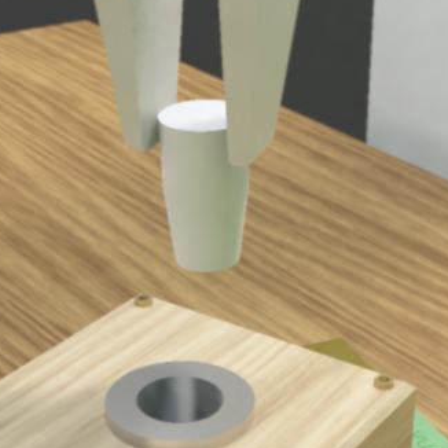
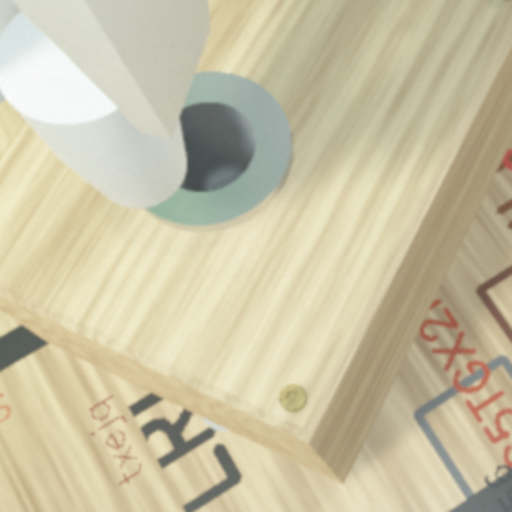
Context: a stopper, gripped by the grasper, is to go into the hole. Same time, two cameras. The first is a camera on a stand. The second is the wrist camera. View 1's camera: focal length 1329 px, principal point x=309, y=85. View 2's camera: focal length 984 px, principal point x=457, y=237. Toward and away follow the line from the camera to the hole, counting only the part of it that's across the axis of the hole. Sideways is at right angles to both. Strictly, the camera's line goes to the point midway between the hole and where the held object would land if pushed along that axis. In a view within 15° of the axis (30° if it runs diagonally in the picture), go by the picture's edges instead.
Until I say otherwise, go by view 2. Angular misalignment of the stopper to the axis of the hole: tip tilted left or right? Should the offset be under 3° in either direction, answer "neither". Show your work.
Tip at x=141, y=167
20 mm back along its center line: x=104, y=105
If it were straight, that would be at x=99, y=106
The difference has a component of 4.9 px right
At about 7.51 px/mm, that's 4.9 / 7.51 = 0.7 mm
Its top leans asin(0.7 / 20) = 2° that way, so its tip points left
Answer: neither
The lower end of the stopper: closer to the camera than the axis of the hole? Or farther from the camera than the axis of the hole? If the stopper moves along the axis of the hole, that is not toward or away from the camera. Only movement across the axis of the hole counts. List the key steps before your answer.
View 2: tip at x=141, y=167, hole at x=205, y=146
View 1: tip at x=207, y=257, hole at x=180, y=398
Let g be the gap along the axis, d the offset away from view 2's camera, and s the offset to the right in view 2
s ≈ -10.9 mm
In view 2 it looks 1.3 mm out along the axis: 0.49 g + 0.87 d + 0.05 s = 1.3
In view 1 it looks 29.9 mm out along the axis: 0.85 g - 0.49 d - 0.19 s = 29.9
Solving: g = 25.6 mm, d = -12.3 mm
Answer: closer
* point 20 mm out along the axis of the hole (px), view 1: x=180, y=315
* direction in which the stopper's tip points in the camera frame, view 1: [0.00, 0.95, 0.32]
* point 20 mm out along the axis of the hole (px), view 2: x=177, y=93
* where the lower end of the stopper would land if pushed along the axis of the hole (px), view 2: x=182, y=227
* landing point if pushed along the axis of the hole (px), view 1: x=206, y=361
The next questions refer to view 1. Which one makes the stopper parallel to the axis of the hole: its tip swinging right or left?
left
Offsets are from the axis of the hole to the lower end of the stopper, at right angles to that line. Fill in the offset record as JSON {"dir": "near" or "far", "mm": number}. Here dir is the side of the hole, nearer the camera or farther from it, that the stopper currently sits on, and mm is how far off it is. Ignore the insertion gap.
{"dir": "far", "mm": 15.4}
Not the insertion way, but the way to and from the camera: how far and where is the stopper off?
15.4 mm too far from the camera
